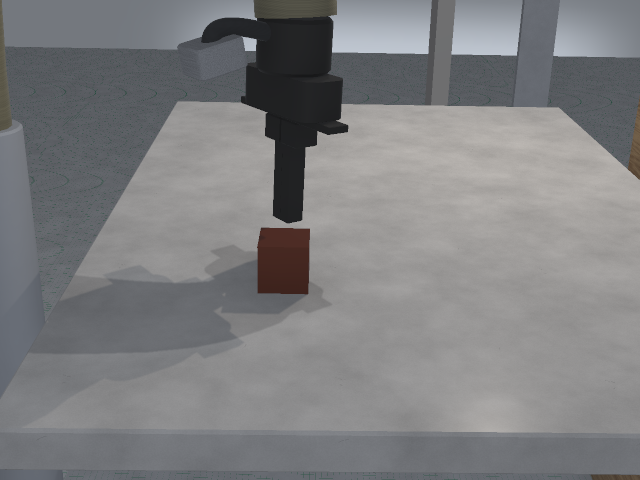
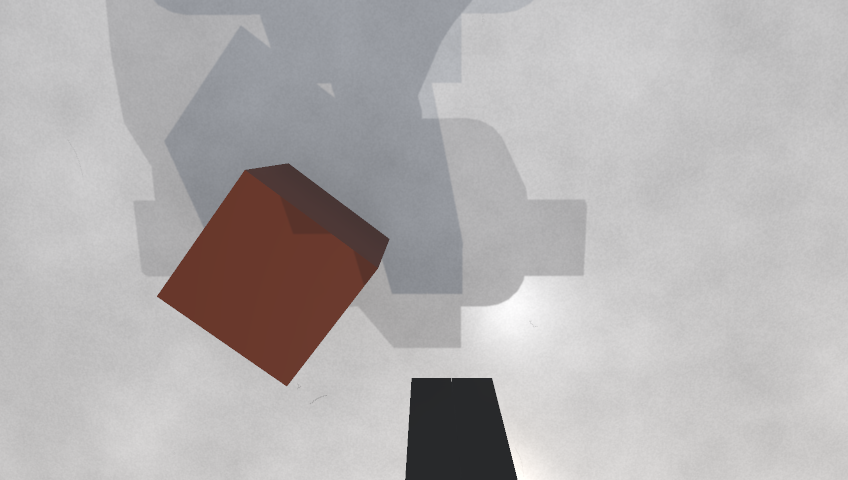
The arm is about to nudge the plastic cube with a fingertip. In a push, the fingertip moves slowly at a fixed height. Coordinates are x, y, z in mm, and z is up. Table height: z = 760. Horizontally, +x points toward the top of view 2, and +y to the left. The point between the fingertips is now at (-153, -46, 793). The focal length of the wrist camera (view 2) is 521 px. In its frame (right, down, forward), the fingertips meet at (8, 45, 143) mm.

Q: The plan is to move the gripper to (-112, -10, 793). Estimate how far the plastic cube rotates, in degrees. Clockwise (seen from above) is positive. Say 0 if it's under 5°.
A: -37
